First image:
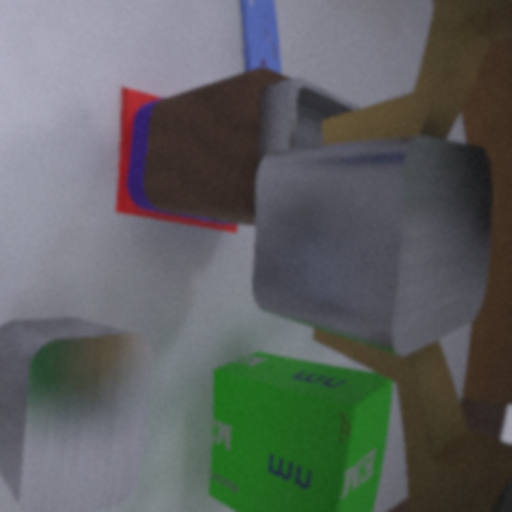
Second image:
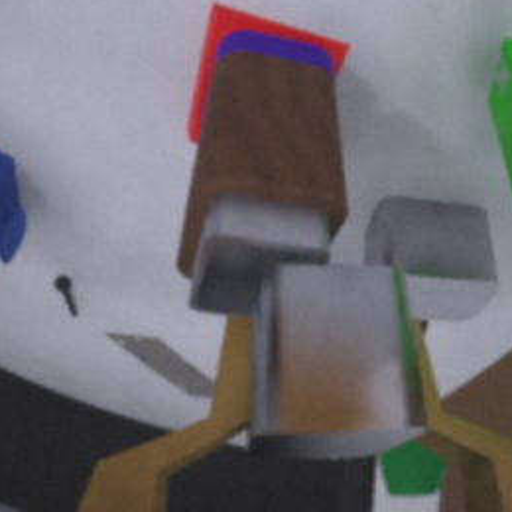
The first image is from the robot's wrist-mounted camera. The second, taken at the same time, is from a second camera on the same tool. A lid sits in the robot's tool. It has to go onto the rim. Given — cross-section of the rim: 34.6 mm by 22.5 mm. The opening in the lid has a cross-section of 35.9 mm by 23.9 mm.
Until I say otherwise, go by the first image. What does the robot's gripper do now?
Turn the lid 9° clockwise, as seen from its rear end. Move the lid 1.47 cm up in the image and 0.77 cm away from the camera. Then push it straight on.
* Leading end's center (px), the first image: x=322, y=228
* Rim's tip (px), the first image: x=339, y=151
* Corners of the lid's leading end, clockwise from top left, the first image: x=254, y=148, x=373, y=156, x=368, y=291, x=247, y=316
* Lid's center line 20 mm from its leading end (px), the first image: x=404, y=236
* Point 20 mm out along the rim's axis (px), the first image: x=418, y=144
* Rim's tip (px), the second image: x=252, y=285
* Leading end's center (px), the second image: x=320, y=308
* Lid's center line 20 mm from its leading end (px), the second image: x=324, y=397
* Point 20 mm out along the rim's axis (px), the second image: x=247, y=380
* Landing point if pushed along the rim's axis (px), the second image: x=320, y=304
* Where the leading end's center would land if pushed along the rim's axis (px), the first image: x=319, y=228

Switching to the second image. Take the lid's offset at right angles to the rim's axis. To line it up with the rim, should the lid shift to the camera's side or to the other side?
the camera's side

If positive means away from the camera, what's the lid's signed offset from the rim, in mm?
+9.1 mm
